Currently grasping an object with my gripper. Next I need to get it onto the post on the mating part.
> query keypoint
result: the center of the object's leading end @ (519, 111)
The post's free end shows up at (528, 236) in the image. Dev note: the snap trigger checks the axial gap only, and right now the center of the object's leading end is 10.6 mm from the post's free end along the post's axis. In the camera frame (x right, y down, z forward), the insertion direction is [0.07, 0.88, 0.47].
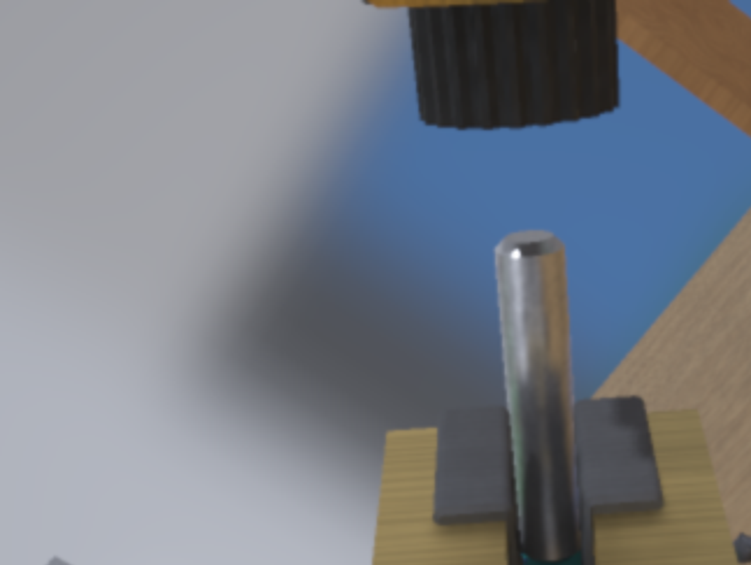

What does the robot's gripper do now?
It's lined up and straight, so push it straight on.
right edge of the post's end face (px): (553, 234)
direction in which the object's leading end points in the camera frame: [0.07, 0.88, 0.47]
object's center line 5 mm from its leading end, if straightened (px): (515, 48)
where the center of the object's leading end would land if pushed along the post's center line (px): (528, 236)
